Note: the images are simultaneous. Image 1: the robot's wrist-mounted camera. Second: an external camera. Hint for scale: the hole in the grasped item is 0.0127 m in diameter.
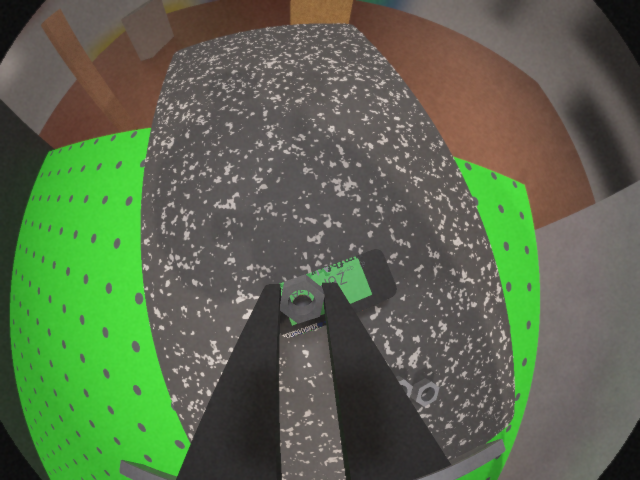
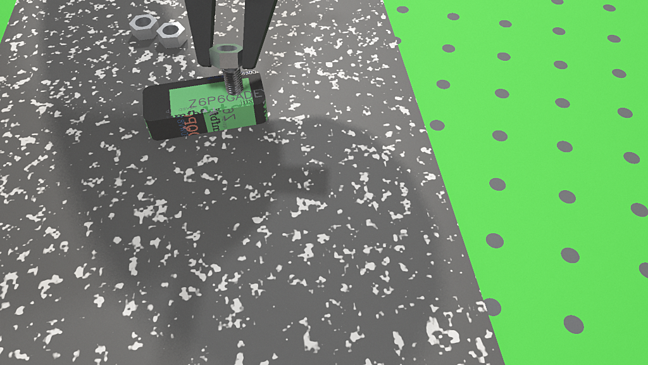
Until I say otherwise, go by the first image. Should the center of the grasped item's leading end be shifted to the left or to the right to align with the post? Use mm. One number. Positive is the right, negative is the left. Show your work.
Leading end at [301, 294], post at [302, 305]
Gap along the axis ≈ 6.3 mm
Pushed straight on, it lands at [301, 295]
Its miss has a component of 1.0 px to the left
Scale that way ≈ 1.9 px/mm
Offset = 1.0 / 1.9 = 0.5 mm
Answer: 0.5

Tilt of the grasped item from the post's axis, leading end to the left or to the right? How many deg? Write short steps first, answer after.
Leading end at [301, 294]
10 mm back along its center line: [301, 302]
If it were straight, that would be at [301, 294]
The difference has a component of 0.2 px to the right
At about 2.19 px/mm, that's 0.2 / 2.19 = 0.1 mm
Its tail end leans asin(0.1 / 10) = 1° that way, so its leading end points to the left
Answer: 1° left

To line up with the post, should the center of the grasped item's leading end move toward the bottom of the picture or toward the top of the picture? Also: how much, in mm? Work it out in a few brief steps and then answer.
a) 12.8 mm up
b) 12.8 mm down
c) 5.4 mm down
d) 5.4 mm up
Leading end at [301, 294], post at [302, 305]
Gap along the axis ≈ 6.3 mm
Pushed straight on, it lands at [301, 295]
Its miss has a component of 10.2 px toward the top of the picture
Scale that way ≈ 1.88 px/mm
Offset = 10.2 / 1.88 = 5.4 mm
Answer: c

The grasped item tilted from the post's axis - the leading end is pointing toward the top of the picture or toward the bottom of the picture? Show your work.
Leading end at [301, 294]
10 mm back along its center line: [301, 302]
If it were straight, that would be at [301, 294]
The difference has a component of 8.1 px toward the bottom of the picture
At about 2.17 px/mm, that's 8.1 / 2.17 = 3.7 mm
Its tail end leans asin(3.7 / 10) = 22° that way, so its leading end points toward the top of the picture
Answer: Up
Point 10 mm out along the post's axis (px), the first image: [302, 305]
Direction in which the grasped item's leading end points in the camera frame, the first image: [-0.08, -0.13, 0.99]
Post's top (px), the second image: [230, 66]
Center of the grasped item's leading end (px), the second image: [228, 64]
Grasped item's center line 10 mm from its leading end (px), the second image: [227, 48]
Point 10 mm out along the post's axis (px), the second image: [228, 53]
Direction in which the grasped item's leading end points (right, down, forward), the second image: [-0.04, 0.86, 0.50]
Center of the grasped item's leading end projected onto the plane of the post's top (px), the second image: [229, 71]
